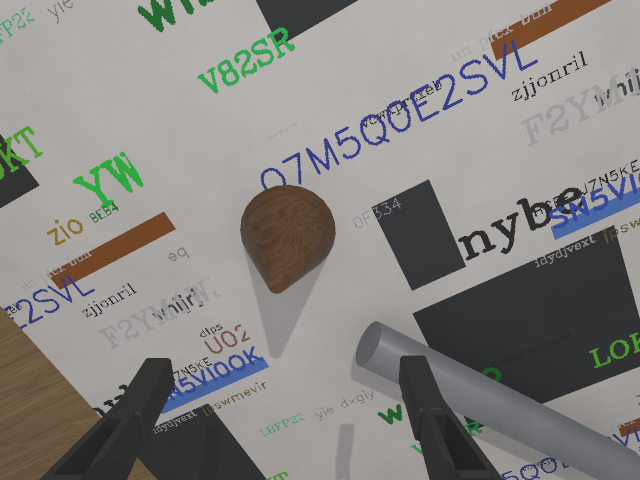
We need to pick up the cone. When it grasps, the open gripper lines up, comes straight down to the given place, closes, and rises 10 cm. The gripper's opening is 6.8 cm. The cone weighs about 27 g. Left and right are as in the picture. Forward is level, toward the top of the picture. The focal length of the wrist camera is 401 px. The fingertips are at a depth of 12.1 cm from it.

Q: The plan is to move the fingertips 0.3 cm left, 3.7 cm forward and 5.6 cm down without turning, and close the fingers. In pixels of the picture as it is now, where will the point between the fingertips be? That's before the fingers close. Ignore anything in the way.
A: (286, 202)

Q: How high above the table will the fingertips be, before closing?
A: 4.1 cm

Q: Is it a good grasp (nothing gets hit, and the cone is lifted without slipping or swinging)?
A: No.

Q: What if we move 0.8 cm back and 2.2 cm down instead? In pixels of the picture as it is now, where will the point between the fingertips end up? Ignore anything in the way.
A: (291, 349)

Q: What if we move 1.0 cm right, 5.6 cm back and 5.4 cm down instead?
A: (318, 394)

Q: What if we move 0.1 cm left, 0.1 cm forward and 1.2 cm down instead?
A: (285, 343)

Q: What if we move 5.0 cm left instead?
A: (118, 371)
